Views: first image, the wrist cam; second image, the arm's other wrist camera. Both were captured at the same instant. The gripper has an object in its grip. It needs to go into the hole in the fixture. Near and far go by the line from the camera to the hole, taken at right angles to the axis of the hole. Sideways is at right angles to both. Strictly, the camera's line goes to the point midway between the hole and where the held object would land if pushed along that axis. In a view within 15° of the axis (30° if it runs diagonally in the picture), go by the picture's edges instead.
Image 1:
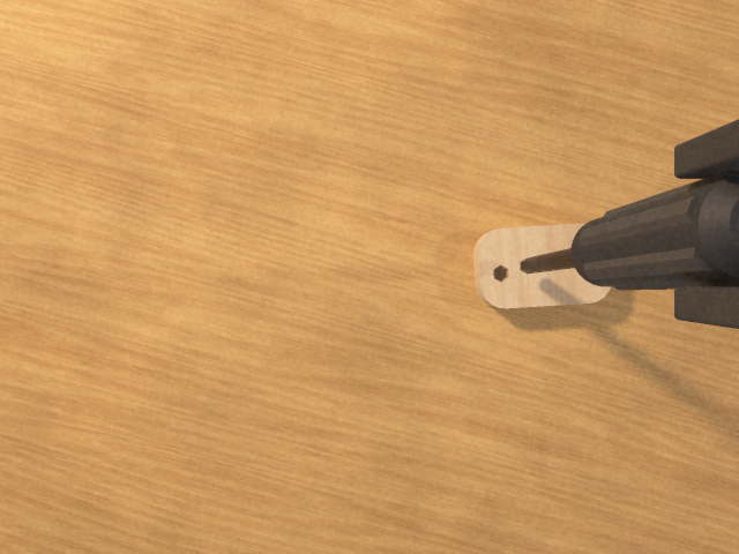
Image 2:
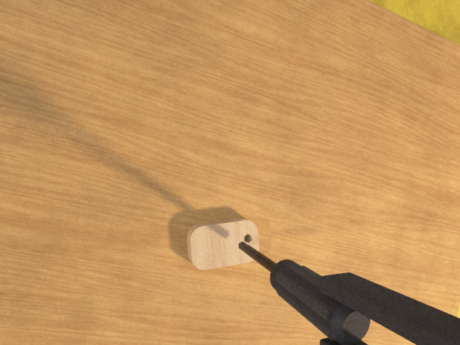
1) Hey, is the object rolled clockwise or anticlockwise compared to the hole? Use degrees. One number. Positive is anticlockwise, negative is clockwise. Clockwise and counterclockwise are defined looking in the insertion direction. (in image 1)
-4
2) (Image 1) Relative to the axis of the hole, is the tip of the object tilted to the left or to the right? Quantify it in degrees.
1° left
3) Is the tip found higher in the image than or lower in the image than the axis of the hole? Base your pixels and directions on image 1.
higher
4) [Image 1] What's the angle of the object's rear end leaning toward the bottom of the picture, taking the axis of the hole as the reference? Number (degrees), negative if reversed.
-2
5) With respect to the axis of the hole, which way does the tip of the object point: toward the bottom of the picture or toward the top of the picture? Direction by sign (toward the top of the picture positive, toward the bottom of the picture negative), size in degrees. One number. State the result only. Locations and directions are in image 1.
-2
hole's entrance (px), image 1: [501, 273]
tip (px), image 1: [526, 266]
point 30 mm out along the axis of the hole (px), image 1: [522, 272]
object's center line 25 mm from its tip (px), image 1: [549, 262]
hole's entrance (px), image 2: [248, 238]
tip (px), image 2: [241, 245]
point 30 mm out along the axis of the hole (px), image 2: [265, 247]
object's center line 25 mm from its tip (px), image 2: [255, 254]
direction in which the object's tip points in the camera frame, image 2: [-0.31, -0.05, 0.95]
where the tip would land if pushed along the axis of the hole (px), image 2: [238, 243]
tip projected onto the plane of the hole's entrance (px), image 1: [521, 266]
